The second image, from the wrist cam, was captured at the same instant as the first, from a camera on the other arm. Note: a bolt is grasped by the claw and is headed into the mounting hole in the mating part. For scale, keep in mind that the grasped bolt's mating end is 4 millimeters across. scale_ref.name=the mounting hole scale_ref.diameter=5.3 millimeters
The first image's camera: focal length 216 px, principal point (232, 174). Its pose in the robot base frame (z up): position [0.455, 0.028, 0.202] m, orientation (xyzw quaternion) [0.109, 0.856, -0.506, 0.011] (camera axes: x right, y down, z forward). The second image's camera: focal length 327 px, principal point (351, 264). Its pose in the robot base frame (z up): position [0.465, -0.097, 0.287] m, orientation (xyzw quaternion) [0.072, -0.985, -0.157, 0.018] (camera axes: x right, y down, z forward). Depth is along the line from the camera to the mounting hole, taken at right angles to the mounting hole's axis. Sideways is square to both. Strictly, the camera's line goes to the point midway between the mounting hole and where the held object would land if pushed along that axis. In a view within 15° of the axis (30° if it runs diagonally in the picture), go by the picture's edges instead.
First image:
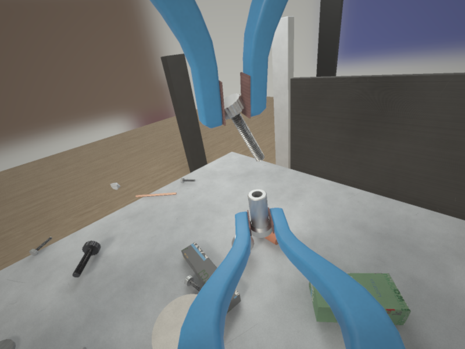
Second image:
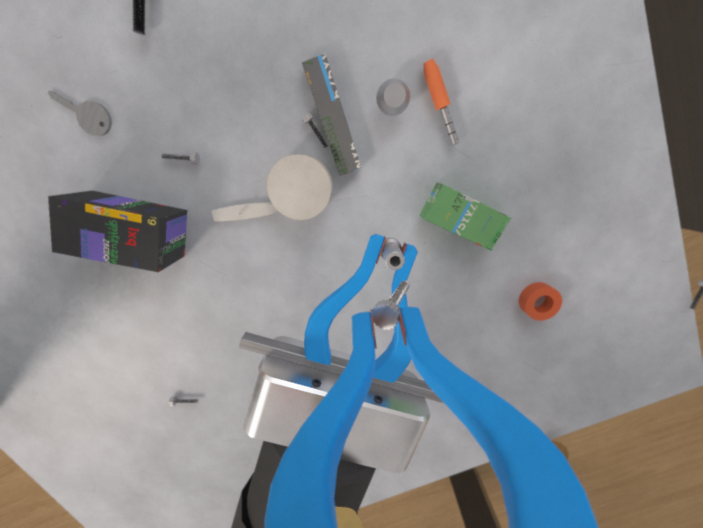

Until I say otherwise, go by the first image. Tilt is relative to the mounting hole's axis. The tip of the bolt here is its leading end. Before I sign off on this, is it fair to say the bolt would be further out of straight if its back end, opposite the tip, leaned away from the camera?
No
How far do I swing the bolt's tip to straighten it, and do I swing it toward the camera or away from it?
13°, toward the camera
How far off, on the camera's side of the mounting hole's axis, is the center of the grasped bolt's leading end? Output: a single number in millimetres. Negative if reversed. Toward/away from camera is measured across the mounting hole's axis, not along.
3.0
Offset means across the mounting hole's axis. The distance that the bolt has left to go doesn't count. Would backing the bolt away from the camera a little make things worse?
No
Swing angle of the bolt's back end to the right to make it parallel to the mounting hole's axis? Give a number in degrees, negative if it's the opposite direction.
20
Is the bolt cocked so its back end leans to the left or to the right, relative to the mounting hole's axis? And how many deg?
20 degrees left
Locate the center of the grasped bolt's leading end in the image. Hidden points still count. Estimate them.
(260, 158)
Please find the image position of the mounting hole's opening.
(257, 194)
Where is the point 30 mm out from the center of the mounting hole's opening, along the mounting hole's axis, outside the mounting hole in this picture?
(250, 134)
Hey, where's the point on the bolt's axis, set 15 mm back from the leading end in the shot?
(244, 130)
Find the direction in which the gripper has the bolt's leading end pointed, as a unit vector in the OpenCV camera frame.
[0.48, 0.65, 0.58]
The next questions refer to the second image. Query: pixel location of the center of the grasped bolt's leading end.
(405, 284)
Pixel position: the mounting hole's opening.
(395, 261)
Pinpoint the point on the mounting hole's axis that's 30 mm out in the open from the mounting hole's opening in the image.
(404, 284)
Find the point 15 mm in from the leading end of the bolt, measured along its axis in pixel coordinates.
(394, 300)
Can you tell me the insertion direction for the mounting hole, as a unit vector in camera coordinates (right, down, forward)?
[0.00, -0.31, 0.95]
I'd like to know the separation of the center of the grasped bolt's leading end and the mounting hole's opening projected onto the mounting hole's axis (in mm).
20.0
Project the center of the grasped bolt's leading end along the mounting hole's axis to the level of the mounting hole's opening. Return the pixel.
(398, 269)
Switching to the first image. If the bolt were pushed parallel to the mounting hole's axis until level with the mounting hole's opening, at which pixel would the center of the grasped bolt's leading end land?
(264, 197)
